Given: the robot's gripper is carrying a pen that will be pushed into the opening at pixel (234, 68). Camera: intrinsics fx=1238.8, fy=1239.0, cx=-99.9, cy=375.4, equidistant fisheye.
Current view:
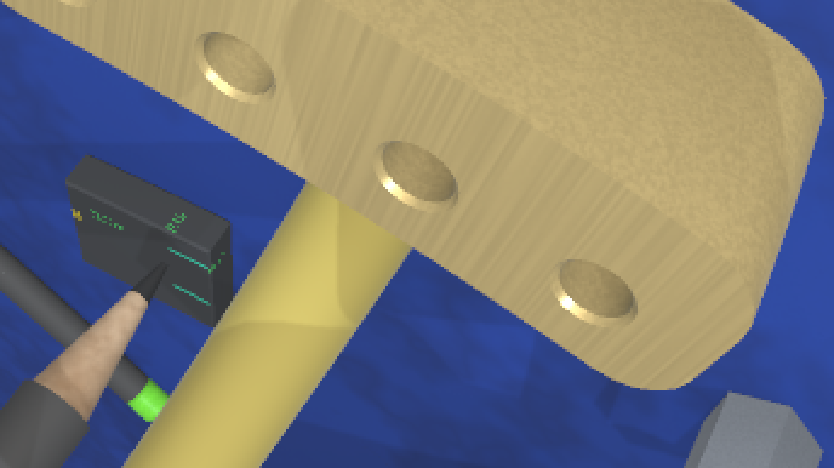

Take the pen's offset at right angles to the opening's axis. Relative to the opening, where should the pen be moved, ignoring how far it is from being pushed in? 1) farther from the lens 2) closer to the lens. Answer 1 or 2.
2
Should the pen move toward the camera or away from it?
toward
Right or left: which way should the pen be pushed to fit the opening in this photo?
It should be pushed to the left.
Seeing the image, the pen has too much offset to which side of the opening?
The right
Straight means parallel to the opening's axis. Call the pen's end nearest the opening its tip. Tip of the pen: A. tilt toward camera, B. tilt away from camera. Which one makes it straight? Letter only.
B
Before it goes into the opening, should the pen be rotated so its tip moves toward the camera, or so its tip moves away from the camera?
It should be rotated so its tip moves away from the camera.
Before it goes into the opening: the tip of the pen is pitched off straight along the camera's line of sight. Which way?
Toward the lens
